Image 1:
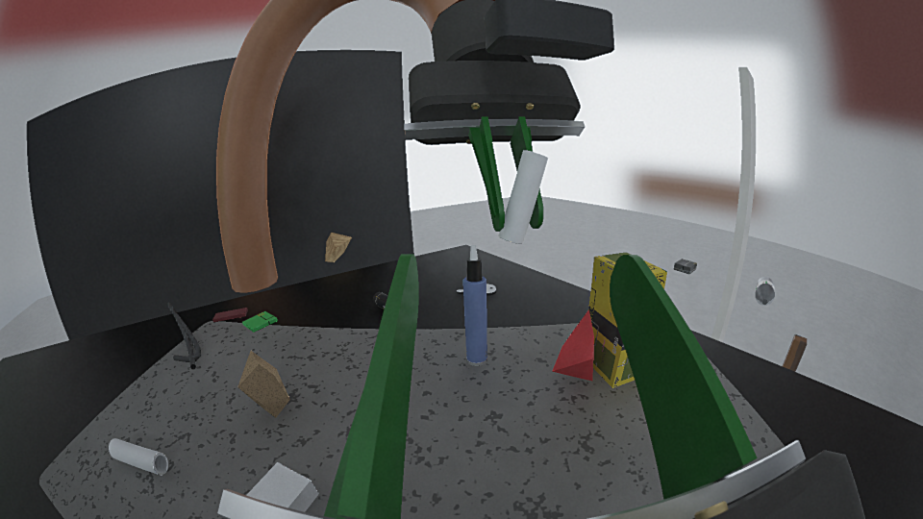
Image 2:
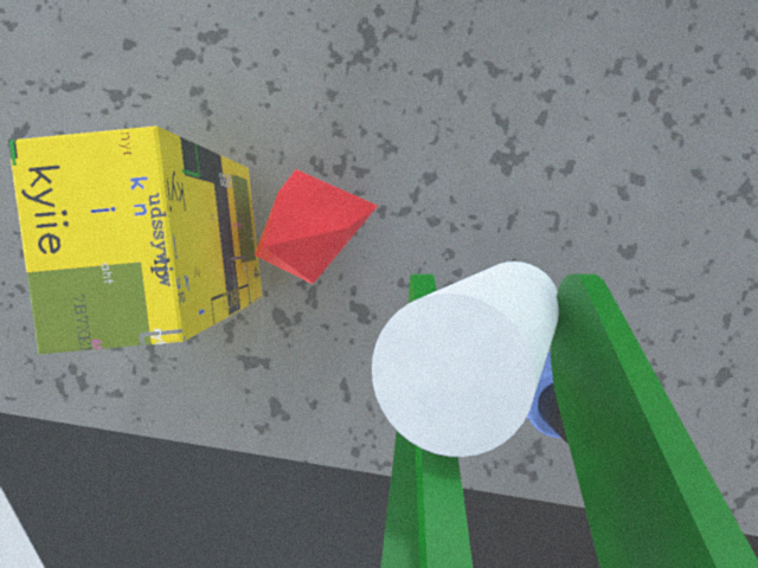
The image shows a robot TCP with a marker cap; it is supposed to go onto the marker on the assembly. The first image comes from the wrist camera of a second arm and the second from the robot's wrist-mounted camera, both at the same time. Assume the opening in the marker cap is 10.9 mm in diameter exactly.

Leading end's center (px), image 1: (510, 239)
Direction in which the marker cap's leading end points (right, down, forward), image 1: [-0.26, 0.93, 0.26]
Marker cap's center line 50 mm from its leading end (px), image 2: (450, 375)
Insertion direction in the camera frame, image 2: [0.01, -0.09, 1.00]
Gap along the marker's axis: 8.9 mm
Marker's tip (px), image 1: (473, 245)
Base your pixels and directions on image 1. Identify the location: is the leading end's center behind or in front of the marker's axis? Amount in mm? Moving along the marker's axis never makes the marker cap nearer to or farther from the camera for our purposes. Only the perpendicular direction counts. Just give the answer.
In front, 21.4 mm
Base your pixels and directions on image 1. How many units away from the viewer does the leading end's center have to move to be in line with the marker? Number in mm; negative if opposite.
21.4
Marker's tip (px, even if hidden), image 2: (597, 439)
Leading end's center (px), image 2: (514, 305)
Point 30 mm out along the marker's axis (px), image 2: (674, 515)
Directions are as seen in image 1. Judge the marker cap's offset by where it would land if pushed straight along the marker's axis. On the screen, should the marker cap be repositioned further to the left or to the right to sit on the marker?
It should be repositioned further to the left.
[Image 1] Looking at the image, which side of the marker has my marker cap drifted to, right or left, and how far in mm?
Right, 22.3 mm
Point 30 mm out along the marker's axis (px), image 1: (471, 198)
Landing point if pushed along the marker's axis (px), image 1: (510, 255)
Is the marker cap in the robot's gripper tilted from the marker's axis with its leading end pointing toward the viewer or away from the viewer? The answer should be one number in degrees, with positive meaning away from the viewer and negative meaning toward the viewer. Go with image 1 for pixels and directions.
-4
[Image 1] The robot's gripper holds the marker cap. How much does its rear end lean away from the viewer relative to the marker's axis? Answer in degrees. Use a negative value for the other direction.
4
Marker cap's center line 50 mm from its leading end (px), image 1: (535, 154)
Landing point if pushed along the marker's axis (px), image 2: (503, 299)
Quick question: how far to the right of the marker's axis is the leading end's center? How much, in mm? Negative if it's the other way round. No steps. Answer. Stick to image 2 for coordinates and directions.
-17.4
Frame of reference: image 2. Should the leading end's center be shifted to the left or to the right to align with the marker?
Right
